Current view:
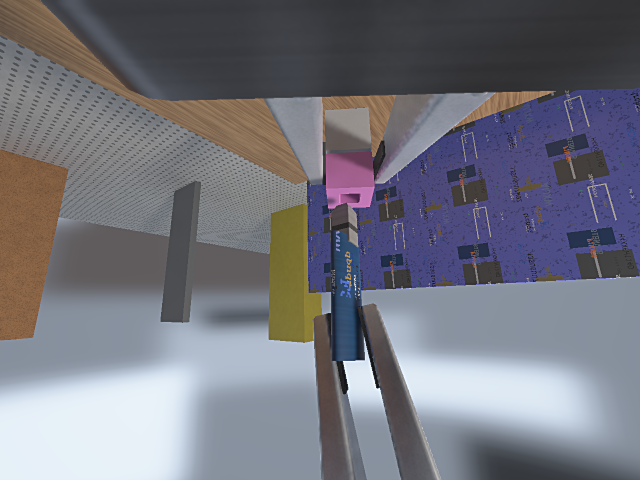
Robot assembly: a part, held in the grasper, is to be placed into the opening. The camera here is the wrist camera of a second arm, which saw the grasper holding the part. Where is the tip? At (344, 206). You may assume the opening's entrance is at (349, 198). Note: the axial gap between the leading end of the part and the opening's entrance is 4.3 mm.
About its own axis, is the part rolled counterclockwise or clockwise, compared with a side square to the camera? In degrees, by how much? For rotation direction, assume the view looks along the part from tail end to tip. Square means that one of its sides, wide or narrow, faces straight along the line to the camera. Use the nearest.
27° counterclockwise
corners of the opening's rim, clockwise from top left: (338, 194), (360, 193), (359, 202), (339, 203)
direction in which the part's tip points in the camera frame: [0.01, -0.92, 0.40]
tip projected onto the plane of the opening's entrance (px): (343, 198)
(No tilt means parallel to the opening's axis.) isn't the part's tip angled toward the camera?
no
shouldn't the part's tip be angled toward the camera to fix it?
yes
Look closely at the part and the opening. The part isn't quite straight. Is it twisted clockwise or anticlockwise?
anticlockwise
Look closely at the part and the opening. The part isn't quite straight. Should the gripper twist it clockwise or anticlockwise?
clockwise
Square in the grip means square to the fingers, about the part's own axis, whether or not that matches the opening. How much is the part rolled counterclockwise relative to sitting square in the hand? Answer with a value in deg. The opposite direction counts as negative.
18
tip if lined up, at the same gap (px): (349, 206)
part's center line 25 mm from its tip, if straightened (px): (345, 255)
